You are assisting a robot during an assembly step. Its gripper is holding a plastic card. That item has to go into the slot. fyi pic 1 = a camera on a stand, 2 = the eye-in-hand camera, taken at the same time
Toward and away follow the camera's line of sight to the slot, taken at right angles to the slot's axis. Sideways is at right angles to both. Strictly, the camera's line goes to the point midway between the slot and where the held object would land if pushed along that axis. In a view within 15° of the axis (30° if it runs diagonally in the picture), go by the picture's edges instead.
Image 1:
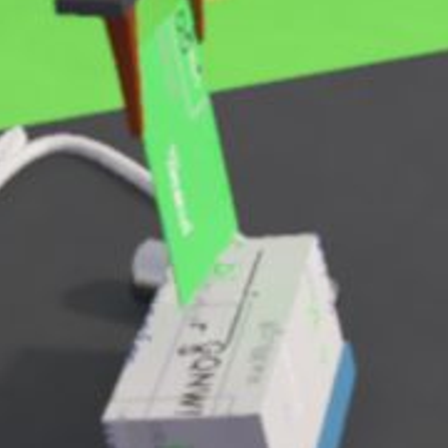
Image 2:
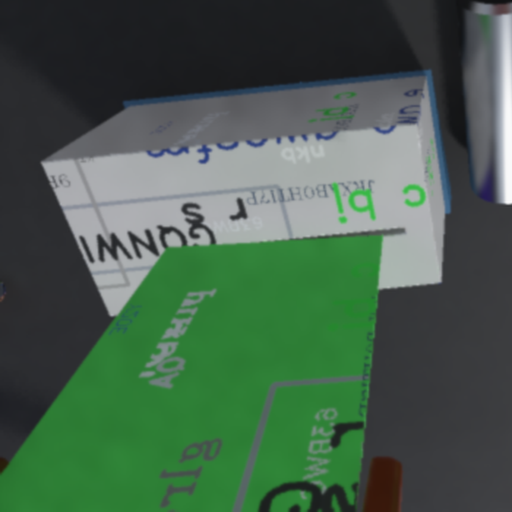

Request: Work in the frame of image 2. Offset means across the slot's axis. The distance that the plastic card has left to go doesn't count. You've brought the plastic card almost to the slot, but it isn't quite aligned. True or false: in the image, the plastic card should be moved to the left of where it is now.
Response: False

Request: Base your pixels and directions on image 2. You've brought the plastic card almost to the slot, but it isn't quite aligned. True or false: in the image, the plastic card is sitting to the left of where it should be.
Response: True

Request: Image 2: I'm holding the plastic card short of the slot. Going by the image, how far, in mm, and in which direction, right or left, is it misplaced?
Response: 7.2 mm, left

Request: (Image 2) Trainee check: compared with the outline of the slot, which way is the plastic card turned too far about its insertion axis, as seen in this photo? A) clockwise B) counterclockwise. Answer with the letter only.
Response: A

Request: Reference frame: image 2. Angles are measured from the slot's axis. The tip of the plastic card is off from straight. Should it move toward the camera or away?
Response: toward

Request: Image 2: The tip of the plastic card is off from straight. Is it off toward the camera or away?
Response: away

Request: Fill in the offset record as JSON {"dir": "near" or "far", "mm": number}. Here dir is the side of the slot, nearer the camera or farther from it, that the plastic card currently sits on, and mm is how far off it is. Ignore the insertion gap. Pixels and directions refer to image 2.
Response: {"dir": "near", "mm": 4.7}

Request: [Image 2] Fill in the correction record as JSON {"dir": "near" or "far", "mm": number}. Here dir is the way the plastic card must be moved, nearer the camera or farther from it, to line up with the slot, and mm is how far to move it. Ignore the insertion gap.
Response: {"dir": "far", "mm": 4.7}

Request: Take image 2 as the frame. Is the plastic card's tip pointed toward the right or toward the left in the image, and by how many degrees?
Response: Toward the left, 3.4°
